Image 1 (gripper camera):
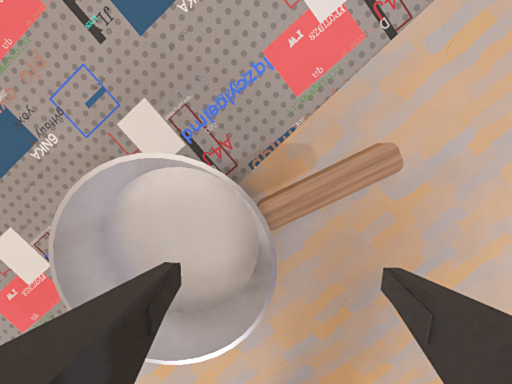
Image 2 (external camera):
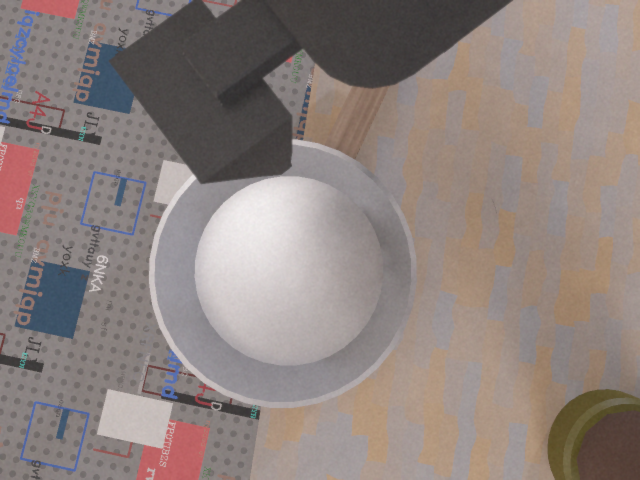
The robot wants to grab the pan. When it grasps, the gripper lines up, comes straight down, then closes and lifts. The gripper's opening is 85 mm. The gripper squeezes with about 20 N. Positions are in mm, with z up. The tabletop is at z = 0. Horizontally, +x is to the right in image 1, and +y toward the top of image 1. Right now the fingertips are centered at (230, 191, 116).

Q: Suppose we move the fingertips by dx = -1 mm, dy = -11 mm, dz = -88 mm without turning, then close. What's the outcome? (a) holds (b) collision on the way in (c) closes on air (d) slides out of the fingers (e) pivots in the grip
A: e
